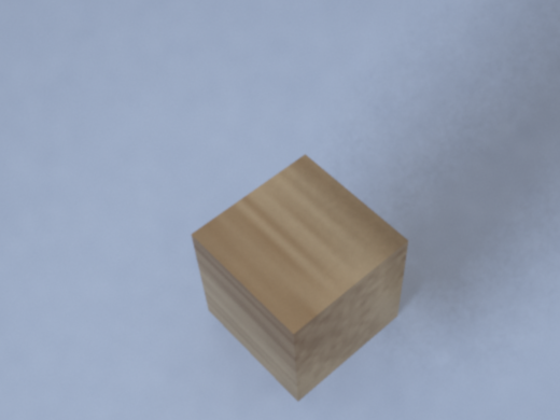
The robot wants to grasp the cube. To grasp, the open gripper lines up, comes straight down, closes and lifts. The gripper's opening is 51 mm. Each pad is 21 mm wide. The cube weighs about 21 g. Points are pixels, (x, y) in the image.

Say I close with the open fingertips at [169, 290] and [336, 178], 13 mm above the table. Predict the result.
It's held firmly, and lifts cleanly.
